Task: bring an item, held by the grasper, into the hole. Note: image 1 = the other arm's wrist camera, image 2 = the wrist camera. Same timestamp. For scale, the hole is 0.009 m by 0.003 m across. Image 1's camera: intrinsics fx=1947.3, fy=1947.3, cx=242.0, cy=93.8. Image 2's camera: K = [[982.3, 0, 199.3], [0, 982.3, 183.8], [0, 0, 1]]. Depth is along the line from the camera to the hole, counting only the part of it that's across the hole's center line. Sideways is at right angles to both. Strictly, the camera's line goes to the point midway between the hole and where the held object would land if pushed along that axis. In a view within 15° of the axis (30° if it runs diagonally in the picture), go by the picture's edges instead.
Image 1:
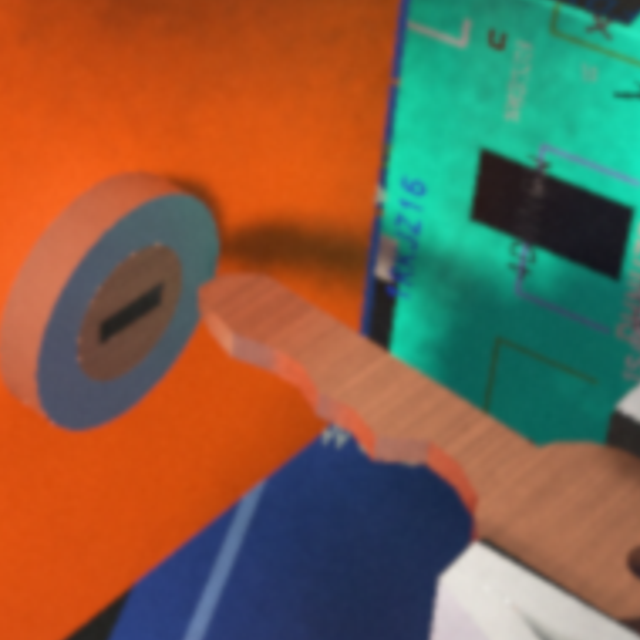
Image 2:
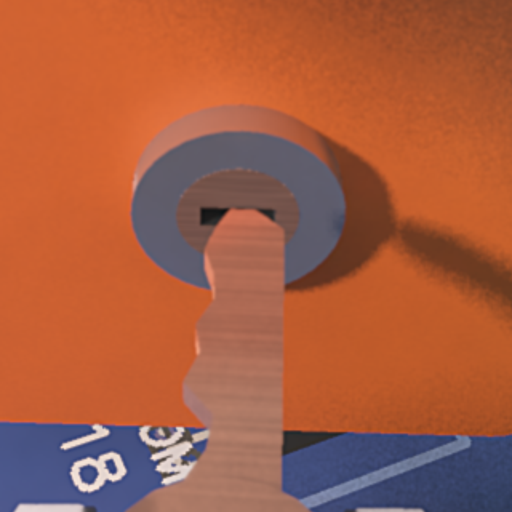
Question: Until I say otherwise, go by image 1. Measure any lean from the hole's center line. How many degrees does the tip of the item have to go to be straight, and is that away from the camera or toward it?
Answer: 3°, toward the camera

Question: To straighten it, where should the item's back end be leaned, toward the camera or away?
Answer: It should be leaned away from the camera.

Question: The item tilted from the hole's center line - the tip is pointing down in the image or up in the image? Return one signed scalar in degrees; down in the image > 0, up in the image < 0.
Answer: -2

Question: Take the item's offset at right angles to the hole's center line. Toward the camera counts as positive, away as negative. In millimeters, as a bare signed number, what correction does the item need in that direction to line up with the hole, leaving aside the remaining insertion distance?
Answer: -6

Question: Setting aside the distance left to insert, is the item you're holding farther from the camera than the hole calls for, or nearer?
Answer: Nearer

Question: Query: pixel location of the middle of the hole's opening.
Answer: (131, 313)

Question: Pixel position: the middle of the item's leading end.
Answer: (209, 292)

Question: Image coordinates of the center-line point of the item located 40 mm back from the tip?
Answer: (561, 523)

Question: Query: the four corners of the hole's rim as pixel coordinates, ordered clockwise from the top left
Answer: (98, 322), (163, 280), (161, 304), (98, 346)

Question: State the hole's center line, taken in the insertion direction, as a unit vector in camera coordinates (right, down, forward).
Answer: [-0.76, -0.40, 0.52]

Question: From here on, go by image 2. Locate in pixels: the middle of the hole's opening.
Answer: (237, 217)

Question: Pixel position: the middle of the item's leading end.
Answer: (242, 219)

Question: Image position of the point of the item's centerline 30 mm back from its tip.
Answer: (228, 452)

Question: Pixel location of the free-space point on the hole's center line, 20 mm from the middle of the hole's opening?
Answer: (239, 343)

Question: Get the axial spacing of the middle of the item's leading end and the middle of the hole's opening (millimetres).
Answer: 9 mm

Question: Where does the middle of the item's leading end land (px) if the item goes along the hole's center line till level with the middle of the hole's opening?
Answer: (241, 164)

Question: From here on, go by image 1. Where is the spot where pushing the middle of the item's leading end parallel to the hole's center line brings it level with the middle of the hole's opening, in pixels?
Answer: (134, 247)

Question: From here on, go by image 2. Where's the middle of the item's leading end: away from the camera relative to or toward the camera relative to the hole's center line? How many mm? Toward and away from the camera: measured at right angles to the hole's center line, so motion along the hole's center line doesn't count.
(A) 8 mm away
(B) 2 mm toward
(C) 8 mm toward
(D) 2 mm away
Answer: C

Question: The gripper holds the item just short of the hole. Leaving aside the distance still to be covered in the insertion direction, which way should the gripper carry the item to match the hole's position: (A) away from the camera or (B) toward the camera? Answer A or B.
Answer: A
